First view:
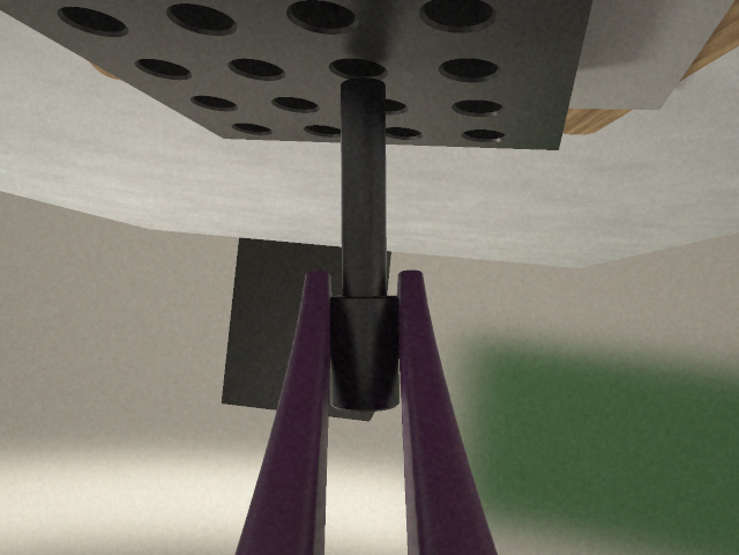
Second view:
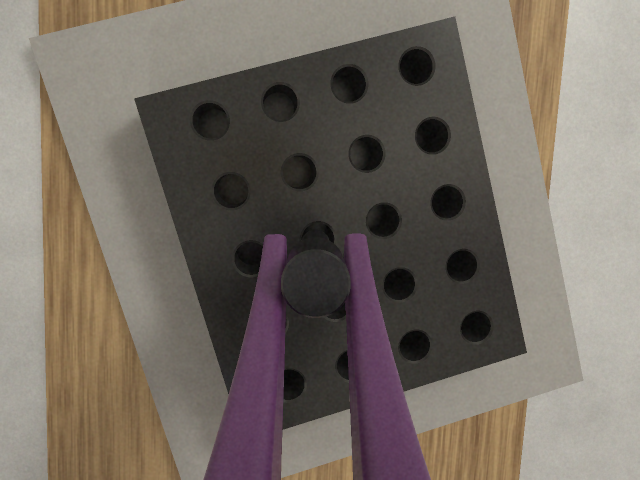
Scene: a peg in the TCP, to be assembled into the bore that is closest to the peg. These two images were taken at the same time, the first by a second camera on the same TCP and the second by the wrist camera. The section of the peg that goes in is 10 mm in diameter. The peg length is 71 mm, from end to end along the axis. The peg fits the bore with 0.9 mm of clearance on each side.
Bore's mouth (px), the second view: [318, 239]
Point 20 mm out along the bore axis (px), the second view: [325, 248]
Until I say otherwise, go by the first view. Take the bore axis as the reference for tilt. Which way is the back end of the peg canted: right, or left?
It's canted right.
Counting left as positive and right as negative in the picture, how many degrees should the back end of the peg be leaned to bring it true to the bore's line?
6°
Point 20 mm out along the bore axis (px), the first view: [349, 158]
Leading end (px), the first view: [362, 85]
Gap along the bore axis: 4 mm
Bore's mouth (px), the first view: [358, 70]
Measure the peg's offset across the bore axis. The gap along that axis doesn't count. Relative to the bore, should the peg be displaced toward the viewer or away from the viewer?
Away from the viewer
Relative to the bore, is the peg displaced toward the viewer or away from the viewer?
Toward the viewer
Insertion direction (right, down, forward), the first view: [0.10, -0.99, 0.03]
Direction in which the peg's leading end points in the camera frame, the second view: [-0.01, -0.11, 0.99]
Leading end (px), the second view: [315, 243]
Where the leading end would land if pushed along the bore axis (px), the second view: [314, 242]
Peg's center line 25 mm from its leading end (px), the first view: [363, 197]
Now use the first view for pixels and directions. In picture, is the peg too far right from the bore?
Yes
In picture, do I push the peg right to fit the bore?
No
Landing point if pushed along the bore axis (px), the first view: [364, 69]
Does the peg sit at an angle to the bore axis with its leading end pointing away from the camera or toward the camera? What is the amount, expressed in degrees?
1° toward
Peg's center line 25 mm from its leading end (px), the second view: [315, 253]
